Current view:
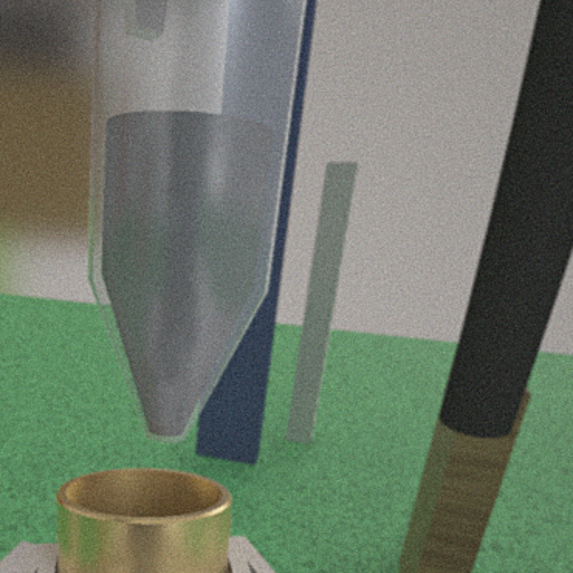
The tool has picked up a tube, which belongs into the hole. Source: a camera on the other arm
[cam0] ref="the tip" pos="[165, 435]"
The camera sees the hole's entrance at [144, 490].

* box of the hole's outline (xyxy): [66, 470, 221, 517]
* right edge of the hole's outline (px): [221, 492]
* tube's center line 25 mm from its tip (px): [178, 263]
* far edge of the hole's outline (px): [145, 470]
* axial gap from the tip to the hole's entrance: 10.4 mm
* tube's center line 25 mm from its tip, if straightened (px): [170, 263]
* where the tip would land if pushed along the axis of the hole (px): [163, 500]
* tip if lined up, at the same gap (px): [145, 428]
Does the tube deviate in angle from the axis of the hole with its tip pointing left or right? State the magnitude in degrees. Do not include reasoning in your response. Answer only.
3° left
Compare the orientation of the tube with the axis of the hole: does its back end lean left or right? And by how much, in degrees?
3° right
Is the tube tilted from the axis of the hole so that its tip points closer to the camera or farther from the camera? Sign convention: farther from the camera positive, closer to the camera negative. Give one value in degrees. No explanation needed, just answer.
7
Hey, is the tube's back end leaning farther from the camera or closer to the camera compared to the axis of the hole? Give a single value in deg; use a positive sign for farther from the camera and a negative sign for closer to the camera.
-7
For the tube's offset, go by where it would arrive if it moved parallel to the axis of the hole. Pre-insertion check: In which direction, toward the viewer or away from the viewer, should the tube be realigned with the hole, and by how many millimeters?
Away from the viewer, 5.1 mm
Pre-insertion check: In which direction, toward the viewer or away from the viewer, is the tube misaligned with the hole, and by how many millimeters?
Toward the viewer, 5.1 mm
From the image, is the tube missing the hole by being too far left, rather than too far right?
No
